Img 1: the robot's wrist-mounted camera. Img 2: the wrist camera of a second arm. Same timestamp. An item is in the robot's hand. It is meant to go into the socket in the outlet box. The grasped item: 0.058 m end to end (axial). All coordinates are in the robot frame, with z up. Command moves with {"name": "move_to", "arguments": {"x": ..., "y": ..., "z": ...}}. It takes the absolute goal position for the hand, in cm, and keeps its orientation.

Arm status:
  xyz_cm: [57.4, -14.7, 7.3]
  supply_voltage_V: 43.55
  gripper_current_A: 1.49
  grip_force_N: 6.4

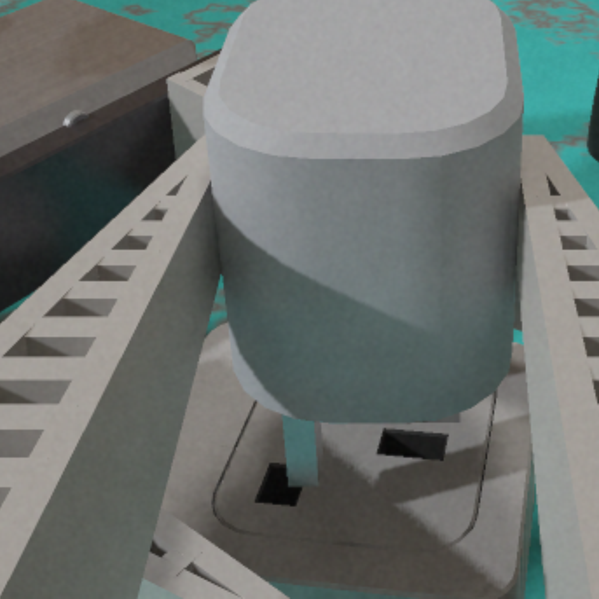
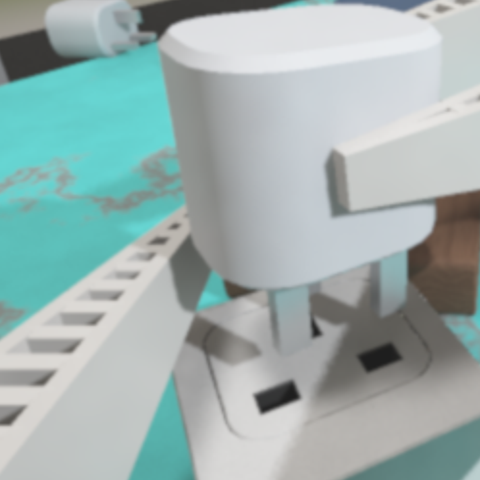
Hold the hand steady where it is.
{"name": "move_to", "arguments": {"x": 57.4, "y": -14.7, "z": 7.3}}

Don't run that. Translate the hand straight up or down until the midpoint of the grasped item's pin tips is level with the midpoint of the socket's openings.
{"name": "move_to", "arguments": {"x": 57.4, "y": -14.7, "z": 6.5}}
